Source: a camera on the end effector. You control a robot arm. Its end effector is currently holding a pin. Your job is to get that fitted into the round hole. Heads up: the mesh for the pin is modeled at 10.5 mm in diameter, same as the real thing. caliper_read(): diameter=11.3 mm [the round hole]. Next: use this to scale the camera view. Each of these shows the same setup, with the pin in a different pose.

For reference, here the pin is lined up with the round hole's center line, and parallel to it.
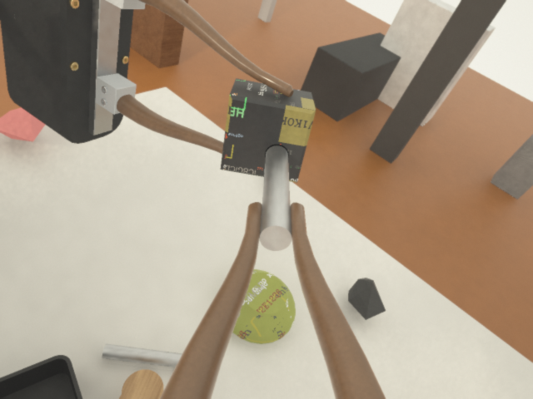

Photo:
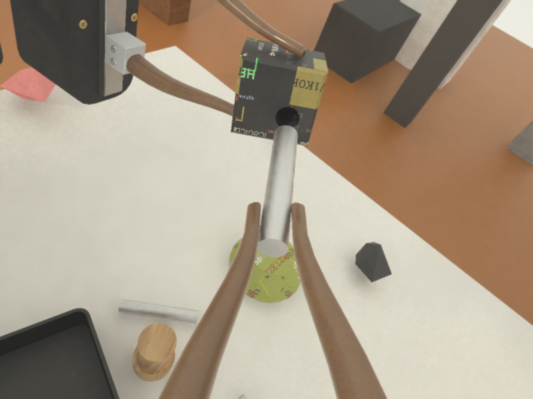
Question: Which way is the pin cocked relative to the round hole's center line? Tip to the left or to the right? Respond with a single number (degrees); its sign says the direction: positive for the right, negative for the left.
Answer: +3
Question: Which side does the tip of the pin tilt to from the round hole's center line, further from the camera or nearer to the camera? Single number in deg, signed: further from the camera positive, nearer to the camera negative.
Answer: -9
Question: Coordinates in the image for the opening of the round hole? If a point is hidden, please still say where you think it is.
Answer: [287, 118]

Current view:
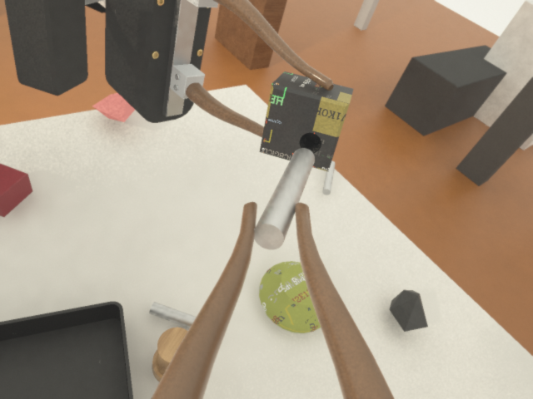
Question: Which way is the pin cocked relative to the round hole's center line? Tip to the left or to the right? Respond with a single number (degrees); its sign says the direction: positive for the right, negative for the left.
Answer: 0
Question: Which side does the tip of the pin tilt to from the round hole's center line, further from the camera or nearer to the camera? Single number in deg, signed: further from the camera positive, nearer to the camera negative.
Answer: 0
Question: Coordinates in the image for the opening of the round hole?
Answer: [310, 143]

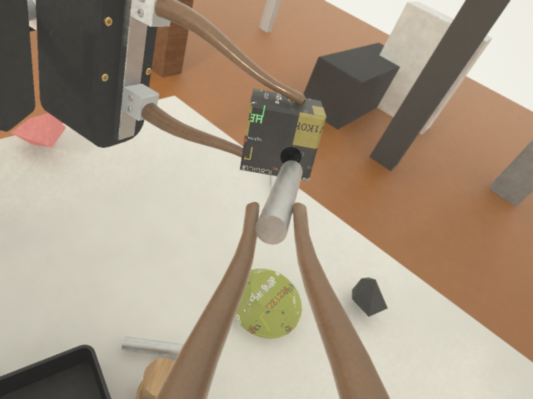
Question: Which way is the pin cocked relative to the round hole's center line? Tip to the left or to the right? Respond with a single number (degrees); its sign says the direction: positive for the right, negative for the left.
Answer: +7
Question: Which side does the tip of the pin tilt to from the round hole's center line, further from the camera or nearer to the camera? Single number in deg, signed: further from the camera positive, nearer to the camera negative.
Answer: +9
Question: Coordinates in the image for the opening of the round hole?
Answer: [290, 156]

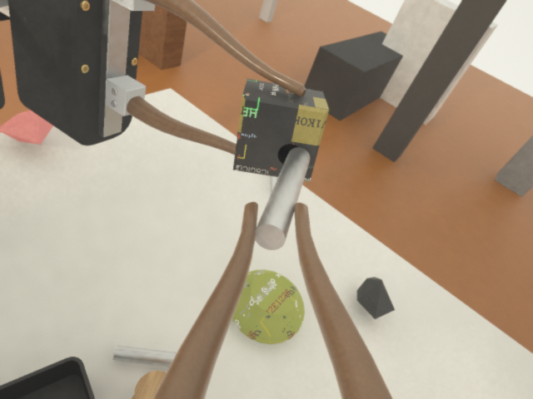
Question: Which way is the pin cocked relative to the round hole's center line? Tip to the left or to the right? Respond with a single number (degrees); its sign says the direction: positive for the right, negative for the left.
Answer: +11
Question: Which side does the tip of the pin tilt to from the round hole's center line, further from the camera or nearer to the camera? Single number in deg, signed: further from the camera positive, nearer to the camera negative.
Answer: +2
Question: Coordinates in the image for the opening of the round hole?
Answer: [289, 154]

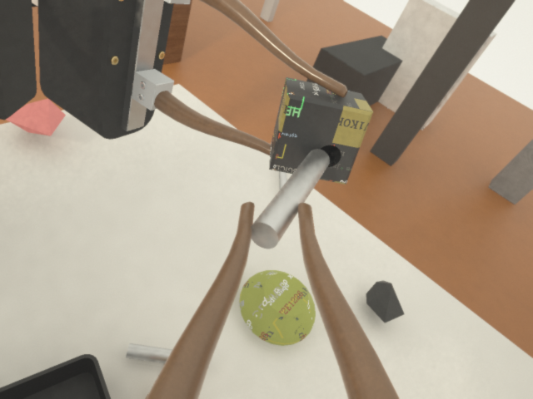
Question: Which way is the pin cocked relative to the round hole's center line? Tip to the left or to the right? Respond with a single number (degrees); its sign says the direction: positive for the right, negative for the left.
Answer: +21
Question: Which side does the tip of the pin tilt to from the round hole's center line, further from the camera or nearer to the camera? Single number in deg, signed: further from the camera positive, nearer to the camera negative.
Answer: +7
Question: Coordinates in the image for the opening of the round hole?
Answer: [328, 156]

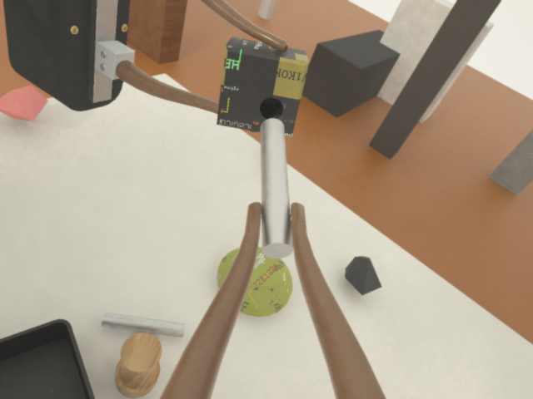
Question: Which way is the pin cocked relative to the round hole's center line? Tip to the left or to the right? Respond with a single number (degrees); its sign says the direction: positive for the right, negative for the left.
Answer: -3
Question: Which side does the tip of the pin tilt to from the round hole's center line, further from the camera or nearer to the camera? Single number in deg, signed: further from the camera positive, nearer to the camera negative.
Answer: -20
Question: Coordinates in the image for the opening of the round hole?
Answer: [271, 108]
